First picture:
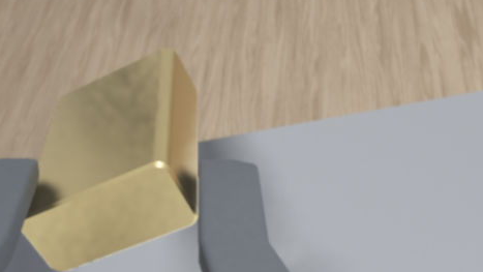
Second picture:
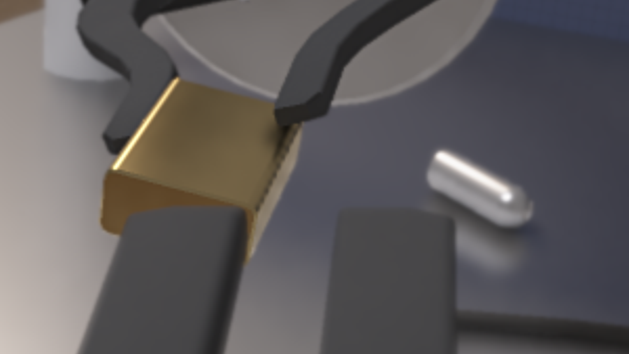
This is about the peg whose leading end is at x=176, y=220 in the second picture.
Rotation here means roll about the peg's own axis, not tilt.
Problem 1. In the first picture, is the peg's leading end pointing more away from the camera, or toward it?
Away

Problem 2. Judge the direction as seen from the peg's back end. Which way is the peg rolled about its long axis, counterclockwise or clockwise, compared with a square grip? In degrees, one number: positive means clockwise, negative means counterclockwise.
-27

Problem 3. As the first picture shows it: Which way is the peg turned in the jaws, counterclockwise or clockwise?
Counterclockwise
